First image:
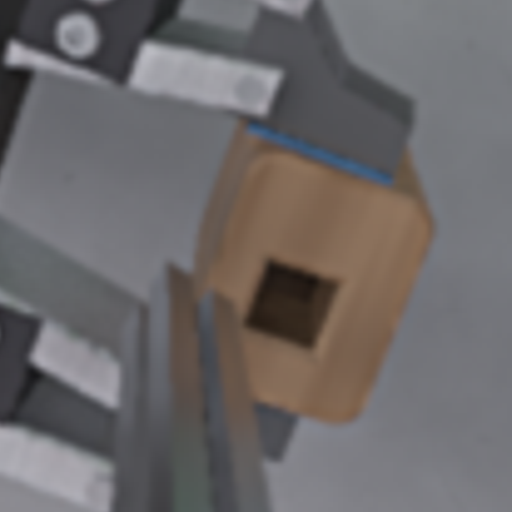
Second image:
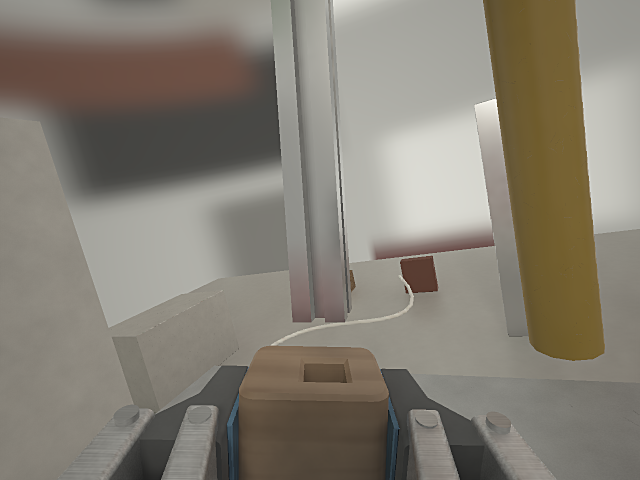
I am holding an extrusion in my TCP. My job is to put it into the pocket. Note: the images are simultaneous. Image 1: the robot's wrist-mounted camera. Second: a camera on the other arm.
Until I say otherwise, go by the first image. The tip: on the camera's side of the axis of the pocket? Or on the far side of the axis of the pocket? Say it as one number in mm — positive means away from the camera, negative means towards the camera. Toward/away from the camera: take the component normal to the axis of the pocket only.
-5.4
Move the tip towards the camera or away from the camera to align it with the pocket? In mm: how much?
Away, 5.4 mm
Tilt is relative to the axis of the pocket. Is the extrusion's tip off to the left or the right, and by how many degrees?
The left, 3.9°
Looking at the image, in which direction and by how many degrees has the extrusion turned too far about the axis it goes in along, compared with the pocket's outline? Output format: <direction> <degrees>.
clockwise 13.3
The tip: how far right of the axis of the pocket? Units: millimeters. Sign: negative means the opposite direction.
-14.4
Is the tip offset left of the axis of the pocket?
Yes
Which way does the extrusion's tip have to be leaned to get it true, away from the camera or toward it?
Toward
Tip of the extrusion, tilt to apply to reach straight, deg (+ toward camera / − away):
4.1°
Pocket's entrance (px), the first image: [291, 307]
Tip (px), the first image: [178, 314]
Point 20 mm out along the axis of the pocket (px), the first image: [293, 365]
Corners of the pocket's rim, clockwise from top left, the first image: [268, 260], [341, 285], [314, 355], [241, 329]
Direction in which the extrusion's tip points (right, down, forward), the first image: [-0.07, -0.12, 0.99]
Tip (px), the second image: [323, 314]
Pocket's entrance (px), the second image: [324, 369]
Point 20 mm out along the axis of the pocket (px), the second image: [326, 291]
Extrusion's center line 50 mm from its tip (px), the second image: [307, 62]
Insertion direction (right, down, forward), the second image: [-0.02, 1.00, 0.08]
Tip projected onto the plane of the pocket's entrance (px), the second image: [321, 405]
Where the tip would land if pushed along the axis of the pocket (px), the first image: [186, 264]
